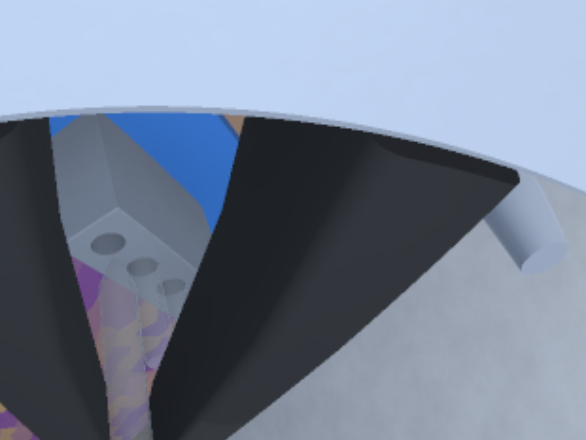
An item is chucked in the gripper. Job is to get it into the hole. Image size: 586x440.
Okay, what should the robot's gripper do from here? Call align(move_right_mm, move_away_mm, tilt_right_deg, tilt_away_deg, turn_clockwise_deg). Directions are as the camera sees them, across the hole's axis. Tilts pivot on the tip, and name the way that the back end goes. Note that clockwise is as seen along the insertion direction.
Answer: align(-1.2, 9.0, 5, 1, 0)
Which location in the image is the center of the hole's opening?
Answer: (108, 244)
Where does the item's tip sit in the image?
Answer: (115, 260)
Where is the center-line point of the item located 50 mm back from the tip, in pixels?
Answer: (127, 401)
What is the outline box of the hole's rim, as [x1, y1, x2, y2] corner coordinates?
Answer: [90, 232, 125, 254]
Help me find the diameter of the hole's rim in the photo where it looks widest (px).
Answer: 35 px
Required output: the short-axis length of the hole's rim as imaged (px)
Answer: 21 px
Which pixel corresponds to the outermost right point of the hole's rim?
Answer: (125, 240)
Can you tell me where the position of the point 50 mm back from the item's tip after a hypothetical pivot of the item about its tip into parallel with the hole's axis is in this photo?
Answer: (142, 400)
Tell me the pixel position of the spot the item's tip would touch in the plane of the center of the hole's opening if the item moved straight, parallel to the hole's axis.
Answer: (108, 227)
